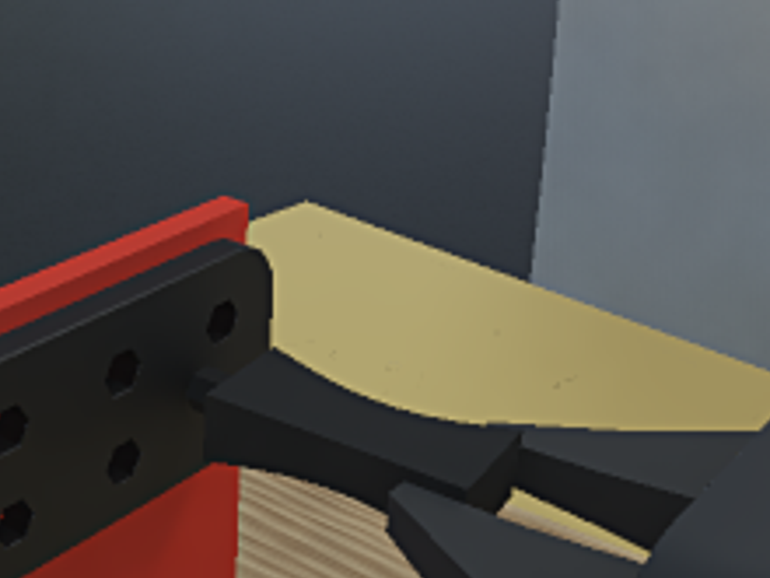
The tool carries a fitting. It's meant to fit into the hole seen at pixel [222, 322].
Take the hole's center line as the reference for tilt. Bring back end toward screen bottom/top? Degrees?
Toward screen bottom, 2.1°
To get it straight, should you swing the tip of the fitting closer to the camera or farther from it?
farther
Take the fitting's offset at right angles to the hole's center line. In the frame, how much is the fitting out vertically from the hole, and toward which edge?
12.8 mm, toward the bottom edge
